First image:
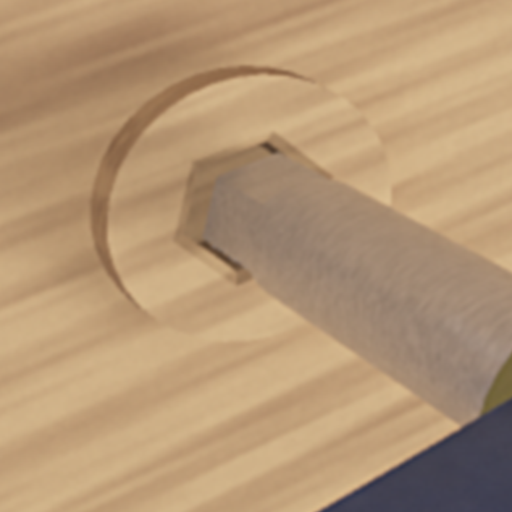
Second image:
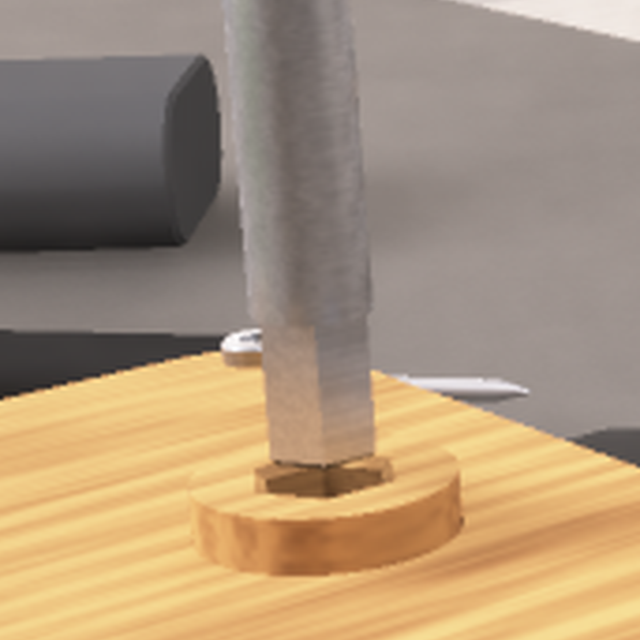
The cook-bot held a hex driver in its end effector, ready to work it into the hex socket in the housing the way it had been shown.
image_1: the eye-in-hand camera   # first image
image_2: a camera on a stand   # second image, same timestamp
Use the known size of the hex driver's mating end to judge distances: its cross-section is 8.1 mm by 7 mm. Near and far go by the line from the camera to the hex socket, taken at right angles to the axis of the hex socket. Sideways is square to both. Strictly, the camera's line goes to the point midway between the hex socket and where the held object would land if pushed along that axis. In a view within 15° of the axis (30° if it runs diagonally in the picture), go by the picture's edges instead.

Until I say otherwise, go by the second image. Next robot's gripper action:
It's lined up and straight, so guide it straight in.
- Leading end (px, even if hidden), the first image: [262, 210]
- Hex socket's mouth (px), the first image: [254, 208]
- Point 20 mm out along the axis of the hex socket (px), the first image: [361, 272]
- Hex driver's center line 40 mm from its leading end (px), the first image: [503, 356]
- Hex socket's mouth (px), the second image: [324, 474]
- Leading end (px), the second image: [323, 453]
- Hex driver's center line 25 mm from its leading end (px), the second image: [294, 86]
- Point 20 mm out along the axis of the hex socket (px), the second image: [301, 184]
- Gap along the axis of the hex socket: 0.0015 m
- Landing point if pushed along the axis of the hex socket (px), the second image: [324, 475]
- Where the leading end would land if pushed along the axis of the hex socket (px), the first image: [254, 206]
